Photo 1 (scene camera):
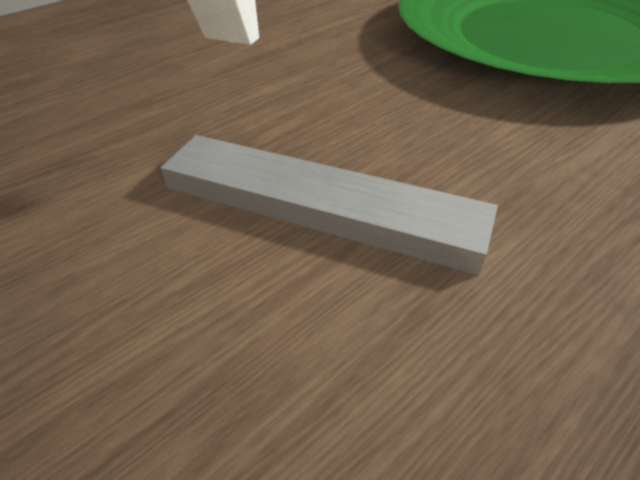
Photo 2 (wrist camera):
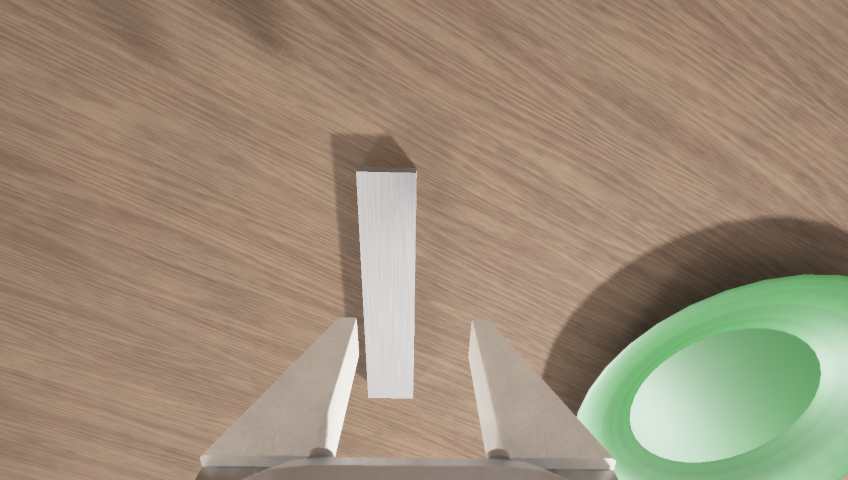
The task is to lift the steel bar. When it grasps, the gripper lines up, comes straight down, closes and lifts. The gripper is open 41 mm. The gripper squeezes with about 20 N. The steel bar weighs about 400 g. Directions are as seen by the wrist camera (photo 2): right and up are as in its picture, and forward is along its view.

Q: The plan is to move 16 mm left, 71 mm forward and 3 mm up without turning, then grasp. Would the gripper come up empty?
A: No.

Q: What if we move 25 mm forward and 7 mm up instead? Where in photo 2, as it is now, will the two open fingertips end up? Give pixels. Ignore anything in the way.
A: [369, 304] and [462, 305]

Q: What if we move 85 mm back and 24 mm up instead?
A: [216, 337] and [566, 342]
